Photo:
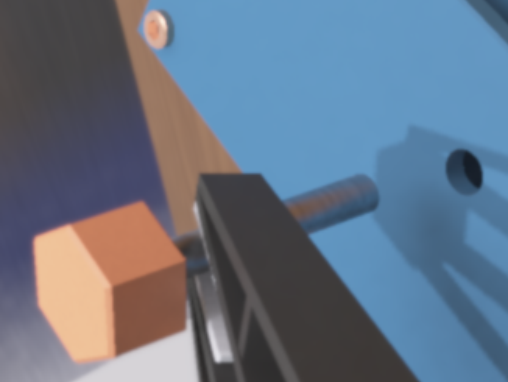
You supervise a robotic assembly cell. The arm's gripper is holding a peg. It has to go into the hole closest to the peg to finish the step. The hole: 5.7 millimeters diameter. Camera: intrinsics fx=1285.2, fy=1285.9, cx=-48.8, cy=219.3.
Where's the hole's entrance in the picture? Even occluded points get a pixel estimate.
(464,172)
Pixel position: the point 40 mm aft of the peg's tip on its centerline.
(82,292)
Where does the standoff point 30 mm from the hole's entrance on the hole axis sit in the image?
(261,233)
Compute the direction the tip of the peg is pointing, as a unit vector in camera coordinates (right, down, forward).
[0.88, -0.27, 0.39]
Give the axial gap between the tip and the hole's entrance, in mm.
10.2 mm
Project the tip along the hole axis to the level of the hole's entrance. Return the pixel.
(427,174)
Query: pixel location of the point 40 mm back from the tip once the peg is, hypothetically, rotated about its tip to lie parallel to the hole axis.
(78,278)
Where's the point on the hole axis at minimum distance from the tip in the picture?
(399,191)
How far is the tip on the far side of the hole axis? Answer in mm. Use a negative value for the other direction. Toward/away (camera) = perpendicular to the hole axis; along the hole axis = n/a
5.7
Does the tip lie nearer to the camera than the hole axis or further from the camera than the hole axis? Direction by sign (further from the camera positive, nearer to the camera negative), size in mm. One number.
5.7
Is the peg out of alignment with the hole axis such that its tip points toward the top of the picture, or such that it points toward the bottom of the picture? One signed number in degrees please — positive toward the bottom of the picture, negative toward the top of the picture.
-2
